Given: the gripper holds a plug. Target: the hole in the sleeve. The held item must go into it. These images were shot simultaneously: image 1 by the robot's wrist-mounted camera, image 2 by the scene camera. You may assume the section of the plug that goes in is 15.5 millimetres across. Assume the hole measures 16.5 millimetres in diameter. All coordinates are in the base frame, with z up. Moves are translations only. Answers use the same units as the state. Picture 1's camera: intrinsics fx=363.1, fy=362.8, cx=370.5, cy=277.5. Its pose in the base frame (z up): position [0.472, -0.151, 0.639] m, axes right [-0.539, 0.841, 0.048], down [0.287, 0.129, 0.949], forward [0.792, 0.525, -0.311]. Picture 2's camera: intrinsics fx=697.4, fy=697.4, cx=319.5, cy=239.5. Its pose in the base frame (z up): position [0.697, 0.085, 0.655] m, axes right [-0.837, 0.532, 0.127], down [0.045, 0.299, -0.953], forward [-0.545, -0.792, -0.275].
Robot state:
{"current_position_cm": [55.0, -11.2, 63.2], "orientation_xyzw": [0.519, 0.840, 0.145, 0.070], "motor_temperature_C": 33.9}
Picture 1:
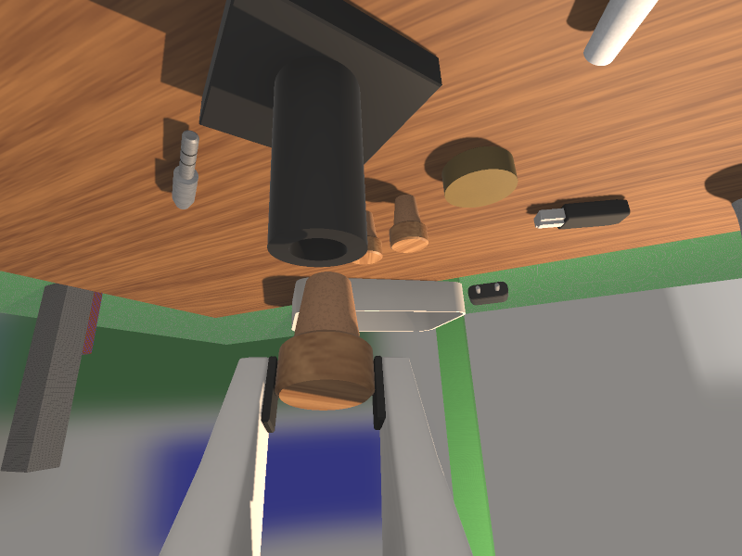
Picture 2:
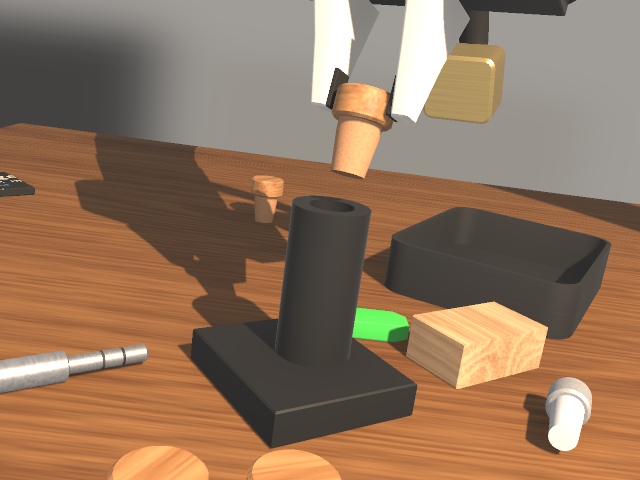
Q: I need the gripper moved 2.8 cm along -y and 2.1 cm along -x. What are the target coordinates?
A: [52.9, -14.0, 63.2]
